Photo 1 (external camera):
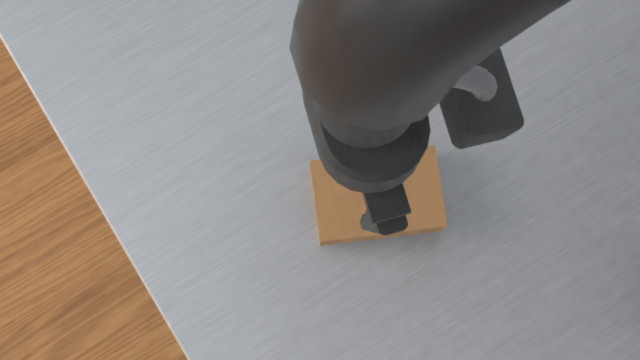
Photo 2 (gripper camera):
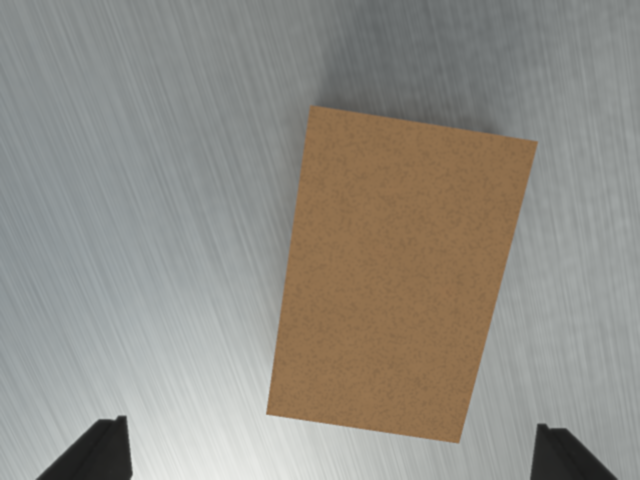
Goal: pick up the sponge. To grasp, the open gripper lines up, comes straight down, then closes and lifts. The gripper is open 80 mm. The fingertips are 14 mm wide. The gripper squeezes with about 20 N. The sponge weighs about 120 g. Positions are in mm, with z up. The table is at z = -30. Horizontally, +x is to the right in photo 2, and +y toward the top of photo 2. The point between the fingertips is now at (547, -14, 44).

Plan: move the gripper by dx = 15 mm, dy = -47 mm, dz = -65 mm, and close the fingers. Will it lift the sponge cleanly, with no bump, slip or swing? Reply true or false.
false

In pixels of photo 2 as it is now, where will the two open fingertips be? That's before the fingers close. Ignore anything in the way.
(260, 441) and (489, 445)

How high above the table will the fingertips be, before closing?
9 mm
